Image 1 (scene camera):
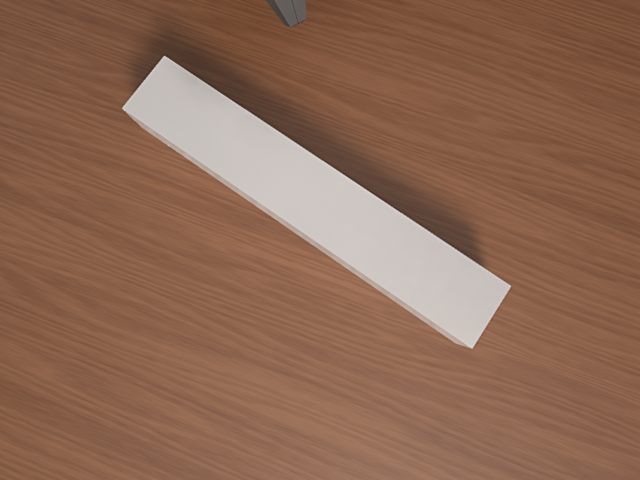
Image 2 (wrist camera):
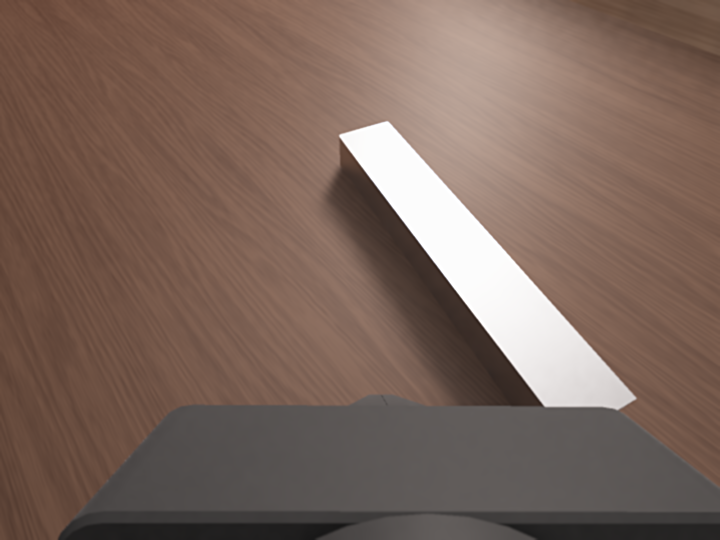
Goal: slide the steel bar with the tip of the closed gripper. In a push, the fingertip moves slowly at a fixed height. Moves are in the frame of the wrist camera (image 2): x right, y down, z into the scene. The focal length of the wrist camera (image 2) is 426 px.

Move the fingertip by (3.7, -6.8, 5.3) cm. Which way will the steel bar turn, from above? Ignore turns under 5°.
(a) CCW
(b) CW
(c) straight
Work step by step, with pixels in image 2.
The push goes from (380, 405) to (451, 231).
In image 2, it goes mostly up.
The center of mass is at (448, 250). Projected to the push's height, it's at (451, 243).
The push's line passes through the center of mass.
Pushing up, through the center of mass, slides it with almost no turn.
Answer: c

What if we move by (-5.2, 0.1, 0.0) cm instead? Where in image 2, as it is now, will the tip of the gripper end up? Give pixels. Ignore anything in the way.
(237, 409)

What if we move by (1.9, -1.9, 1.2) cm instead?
(426, 347)
